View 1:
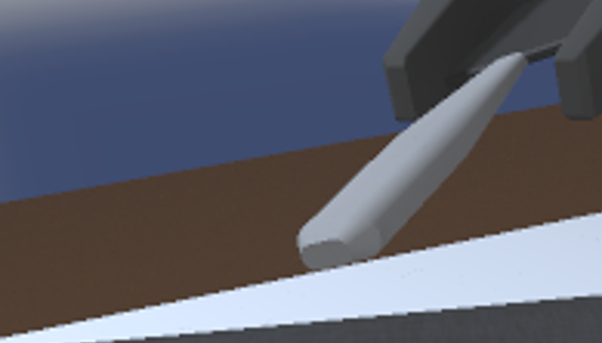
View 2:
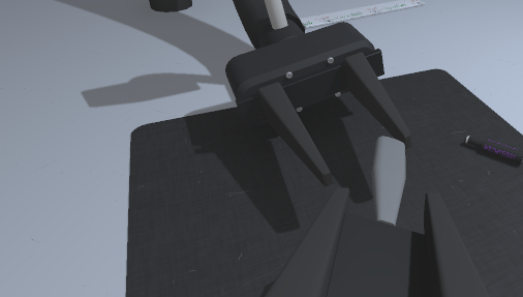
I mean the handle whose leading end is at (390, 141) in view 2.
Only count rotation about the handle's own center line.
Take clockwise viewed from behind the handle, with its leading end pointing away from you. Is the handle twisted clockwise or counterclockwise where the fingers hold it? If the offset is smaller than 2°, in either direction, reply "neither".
clockwise
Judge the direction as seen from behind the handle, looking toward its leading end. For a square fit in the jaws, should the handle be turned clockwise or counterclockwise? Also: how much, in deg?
15° counterclockwise
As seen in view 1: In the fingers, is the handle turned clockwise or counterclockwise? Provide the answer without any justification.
counterclockwise
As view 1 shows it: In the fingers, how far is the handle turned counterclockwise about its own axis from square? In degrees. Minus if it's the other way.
15
